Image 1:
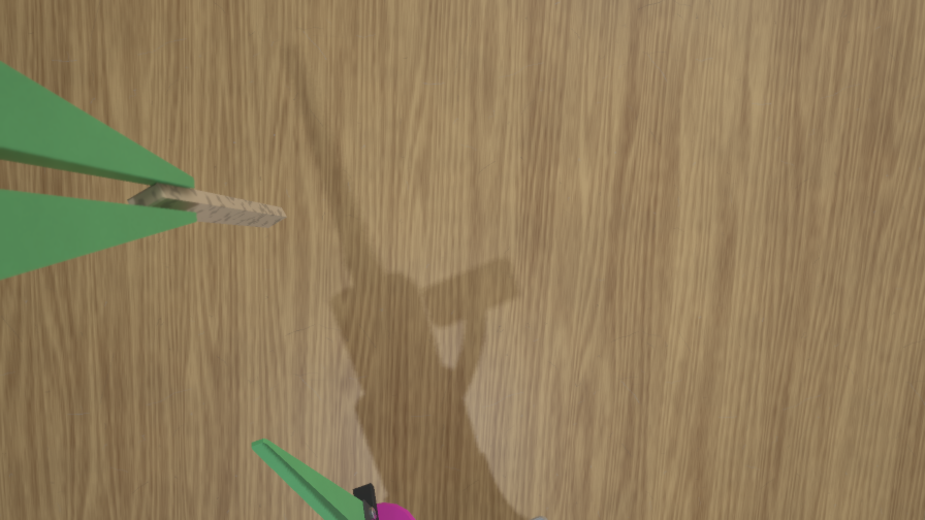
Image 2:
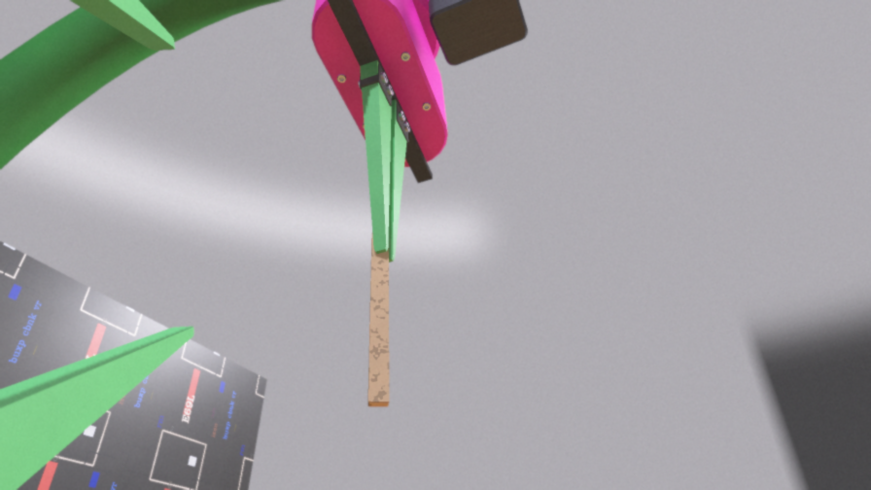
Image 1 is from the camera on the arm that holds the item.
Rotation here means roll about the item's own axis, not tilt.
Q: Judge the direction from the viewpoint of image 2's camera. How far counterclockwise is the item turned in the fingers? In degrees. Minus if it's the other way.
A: -27
